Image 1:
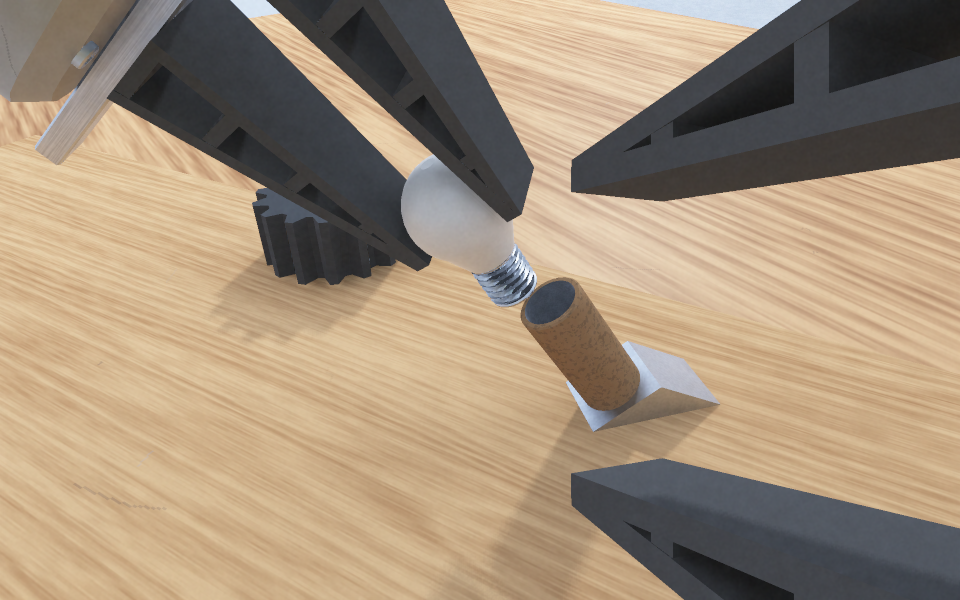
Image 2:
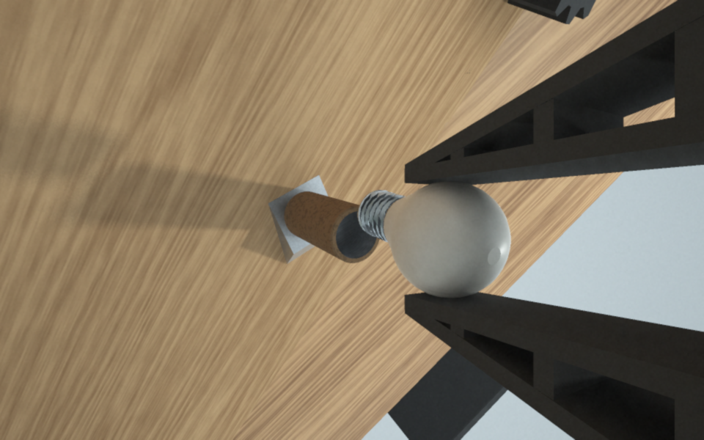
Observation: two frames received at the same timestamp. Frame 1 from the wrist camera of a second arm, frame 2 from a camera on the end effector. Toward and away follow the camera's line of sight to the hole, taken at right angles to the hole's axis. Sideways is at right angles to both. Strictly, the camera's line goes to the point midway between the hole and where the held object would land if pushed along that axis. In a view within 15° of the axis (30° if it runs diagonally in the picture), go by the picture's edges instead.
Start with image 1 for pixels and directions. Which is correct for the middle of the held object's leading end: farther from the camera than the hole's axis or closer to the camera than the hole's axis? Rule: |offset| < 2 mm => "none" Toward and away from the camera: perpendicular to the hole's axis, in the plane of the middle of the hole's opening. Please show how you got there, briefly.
Image 1: leading end at [515, 289], hole at [549, 302]
Image 2: leading end at [376, 212], hole at [357, 235]
Let g be the gap along the axis, d the offset away from image 1's camera, and s the offset to the right in image 1
s ≈ -4.5 mm
In image 1 it looks 7.0 mm out along the axis: 0.79 g + 0.61 d + 0.01 s = 7.0
In image 2 it looks -7.2 mm across the axis (down is positive): -0.81 d + 0.59 s = -7.2
Solving: g = 4.6 mm, d = 5.6 mm
Answer: farther
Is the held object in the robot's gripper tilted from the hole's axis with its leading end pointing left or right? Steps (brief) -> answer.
Leading end at [515, 289]
30 mm back along its center line: [447, 192]
If it were straight, that would be at [441, 194]
The difference has a component of 6.0 px right
At about 4.89 px/mm, that's 6.0 / 4.89 = 1.2 mm
Its tail end leans asin(1.2 / 30) = 2° that way, so its leading end points left
Answer: left
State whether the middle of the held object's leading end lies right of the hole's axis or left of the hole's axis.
left
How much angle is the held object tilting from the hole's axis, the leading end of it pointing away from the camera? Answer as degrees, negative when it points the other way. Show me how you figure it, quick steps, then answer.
If it were straight, the held object would be seen about 55° from end-on
It's seen about 53° from end-on
Its tail end leans 55 - 53 = 2° closer to the camera, so its leading end points farther from the camera
Answer: 2
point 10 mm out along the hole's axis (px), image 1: [527, 272]
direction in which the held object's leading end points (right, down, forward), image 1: [0.49, 0.65, 0.58]
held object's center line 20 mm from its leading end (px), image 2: [428, 231]
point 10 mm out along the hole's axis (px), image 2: [378, 243]
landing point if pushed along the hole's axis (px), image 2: [366, 209]
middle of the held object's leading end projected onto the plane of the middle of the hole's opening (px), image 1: [524, 301]
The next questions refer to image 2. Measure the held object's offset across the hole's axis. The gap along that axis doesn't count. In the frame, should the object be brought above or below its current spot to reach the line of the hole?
Below
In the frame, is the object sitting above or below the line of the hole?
Above
